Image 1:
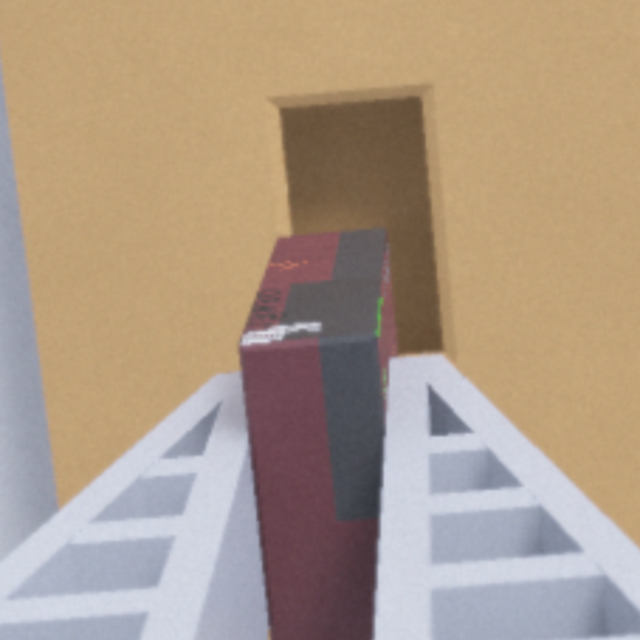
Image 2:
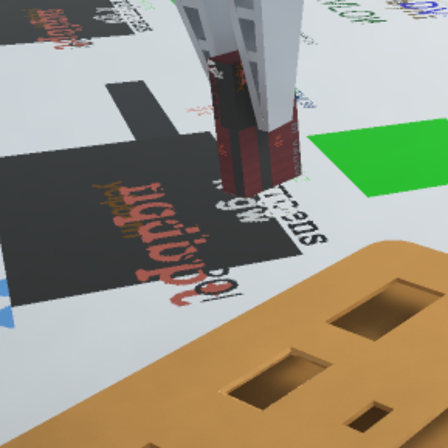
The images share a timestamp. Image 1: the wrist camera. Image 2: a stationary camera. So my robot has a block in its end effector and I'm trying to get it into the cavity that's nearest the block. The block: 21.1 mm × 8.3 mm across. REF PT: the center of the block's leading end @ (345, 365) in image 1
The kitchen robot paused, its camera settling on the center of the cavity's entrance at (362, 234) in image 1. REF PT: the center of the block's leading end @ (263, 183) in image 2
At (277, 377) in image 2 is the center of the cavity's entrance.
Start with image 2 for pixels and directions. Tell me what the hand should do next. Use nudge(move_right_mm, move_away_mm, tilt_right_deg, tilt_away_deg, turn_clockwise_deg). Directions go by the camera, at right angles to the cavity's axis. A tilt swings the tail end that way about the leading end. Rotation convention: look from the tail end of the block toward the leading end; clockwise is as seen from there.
nudge(-1.4, -0.2, 0, 0, 0)
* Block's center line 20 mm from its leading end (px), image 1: (334, 439)
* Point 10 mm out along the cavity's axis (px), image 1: (358, 252)
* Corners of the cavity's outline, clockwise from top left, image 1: (277, 109), (421, 96), (444, 355), (304, 367)
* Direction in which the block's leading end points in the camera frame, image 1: [0.01, -0.21, 0.98]
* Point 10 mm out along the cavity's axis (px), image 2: (274, 348)
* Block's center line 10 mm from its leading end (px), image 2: (259, 148)
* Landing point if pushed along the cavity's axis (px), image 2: (281, 376)
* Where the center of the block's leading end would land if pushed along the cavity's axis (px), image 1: (368, 222)
